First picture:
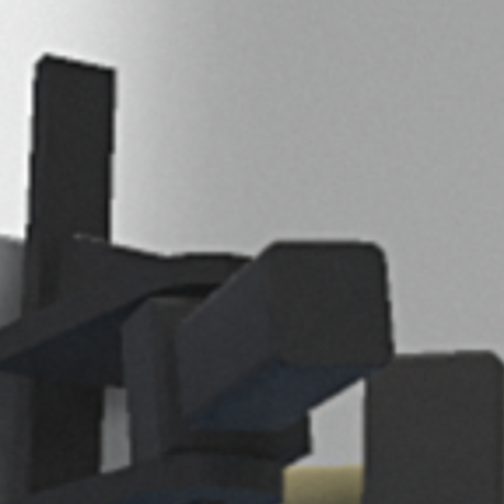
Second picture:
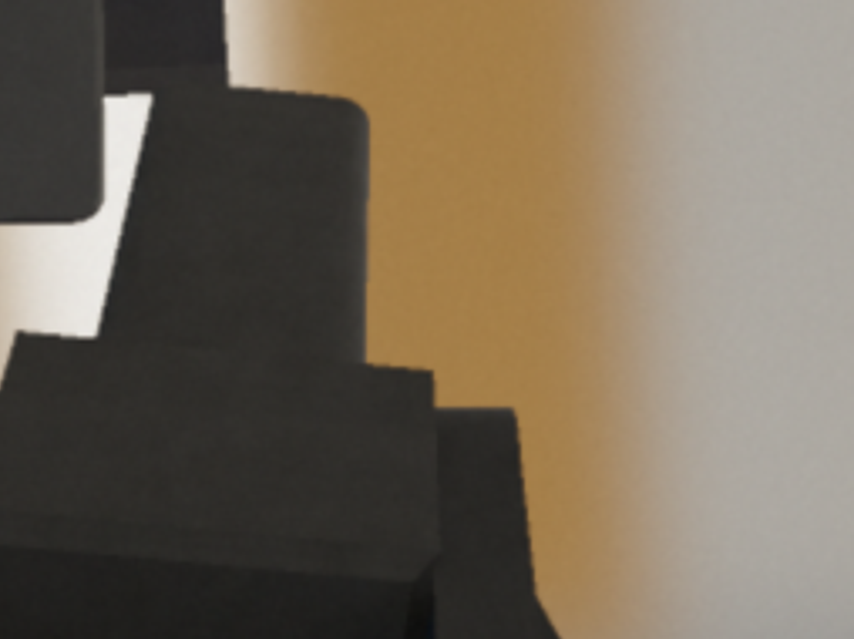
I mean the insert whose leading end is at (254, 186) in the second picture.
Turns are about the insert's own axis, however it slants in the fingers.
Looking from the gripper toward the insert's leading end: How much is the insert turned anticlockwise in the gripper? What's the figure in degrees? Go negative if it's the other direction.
-6

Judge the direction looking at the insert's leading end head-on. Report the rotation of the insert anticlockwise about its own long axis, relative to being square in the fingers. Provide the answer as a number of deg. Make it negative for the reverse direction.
+6

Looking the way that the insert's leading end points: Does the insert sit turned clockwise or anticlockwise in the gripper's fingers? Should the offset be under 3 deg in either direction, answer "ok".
clockwise

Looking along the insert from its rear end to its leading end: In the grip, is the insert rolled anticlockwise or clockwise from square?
clockwise
